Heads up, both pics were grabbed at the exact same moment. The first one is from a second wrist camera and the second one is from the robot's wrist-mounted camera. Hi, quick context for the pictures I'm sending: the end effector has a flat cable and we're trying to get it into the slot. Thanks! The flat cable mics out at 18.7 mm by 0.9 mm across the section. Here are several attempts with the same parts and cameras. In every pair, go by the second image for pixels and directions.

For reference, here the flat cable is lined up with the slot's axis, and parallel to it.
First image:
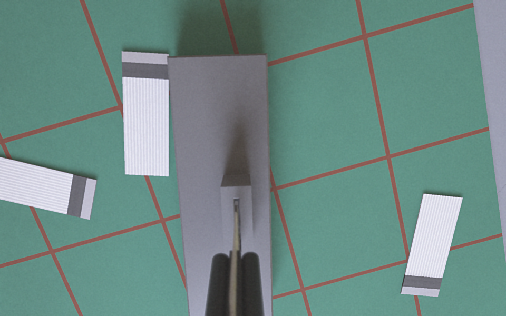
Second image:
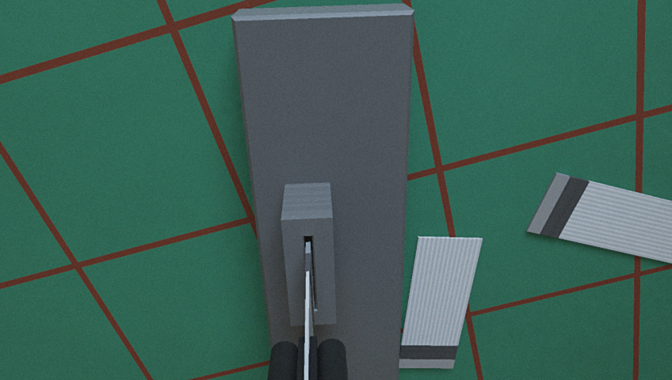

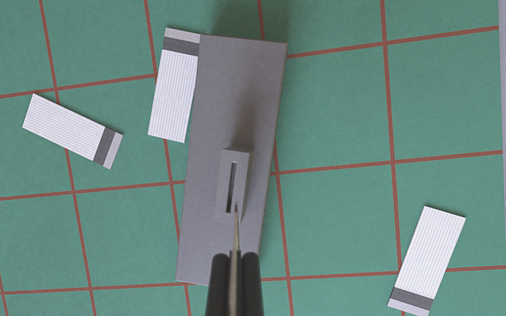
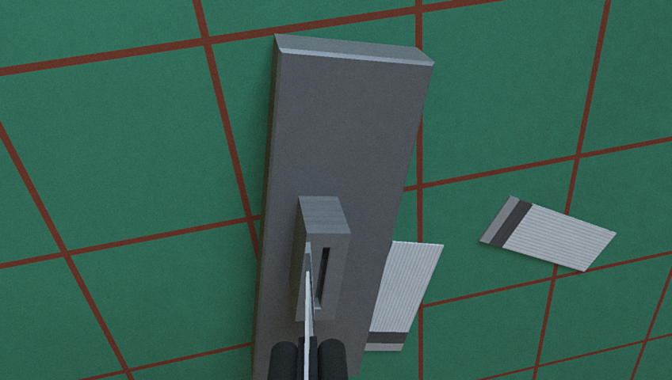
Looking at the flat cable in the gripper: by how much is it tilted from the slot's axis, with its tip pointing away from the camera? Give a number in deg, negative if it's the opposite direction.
6.0
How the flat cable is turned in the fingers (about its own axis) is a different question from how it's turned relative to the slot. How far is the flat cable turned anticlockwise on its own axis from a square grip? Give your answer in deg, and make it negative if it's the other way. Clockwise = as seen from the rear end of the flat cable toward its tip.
0.0
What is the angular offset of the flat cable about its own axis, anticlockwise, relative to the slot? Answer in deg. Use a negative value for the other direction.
9.2
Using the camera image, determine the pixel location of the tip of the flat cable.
[310, 278]
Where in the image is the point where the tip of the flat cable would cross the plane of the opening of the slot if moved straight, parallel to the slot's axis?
[303, 245]

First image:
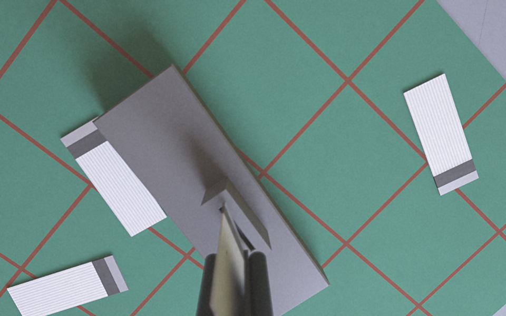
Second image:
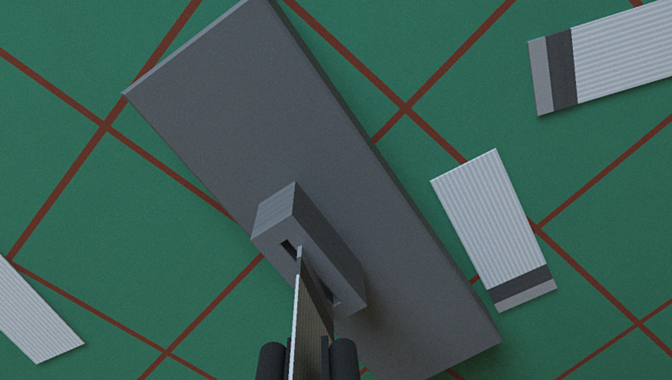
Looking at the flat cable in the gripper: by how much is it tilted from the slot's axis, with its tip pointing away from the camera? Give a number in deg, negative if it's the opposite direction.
0.0
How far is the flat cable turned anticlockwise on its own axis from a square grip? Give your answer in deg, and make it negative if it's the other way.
18.6
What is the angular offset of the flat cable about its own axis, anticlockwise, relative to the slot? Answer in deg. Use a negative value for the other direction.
-13.9
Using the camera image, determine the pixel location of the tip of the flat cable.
[316, 280]
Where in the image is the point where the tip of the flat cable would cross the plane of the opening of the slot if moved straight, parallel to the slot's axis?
[316, 280]

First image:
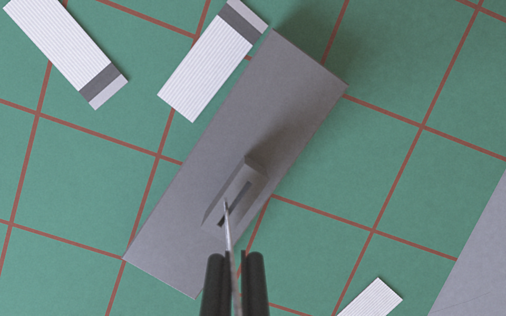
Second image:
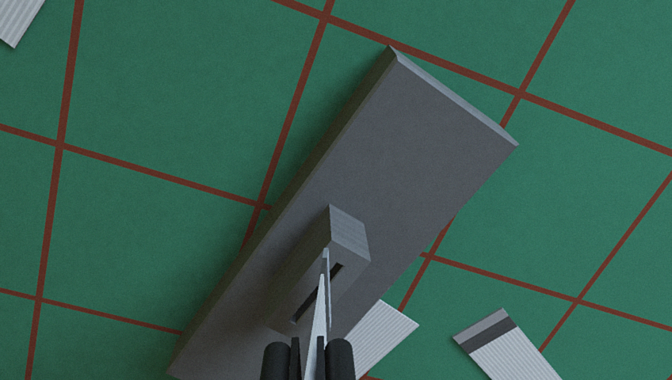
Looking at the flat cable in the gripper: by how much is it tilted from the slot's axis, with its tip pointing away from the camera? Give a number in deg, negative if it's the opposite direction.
4.2
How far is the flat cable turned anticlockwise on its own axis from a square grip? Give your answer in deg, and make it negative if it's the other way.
-0.2
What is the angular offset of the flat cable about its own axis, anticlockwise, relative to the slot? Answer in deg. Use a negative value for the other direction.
36.3
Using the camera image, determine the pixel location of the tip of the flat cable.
[327, 285]
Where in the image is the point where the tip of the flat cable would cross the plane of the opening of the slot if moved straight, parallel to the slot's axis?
[327, 275]
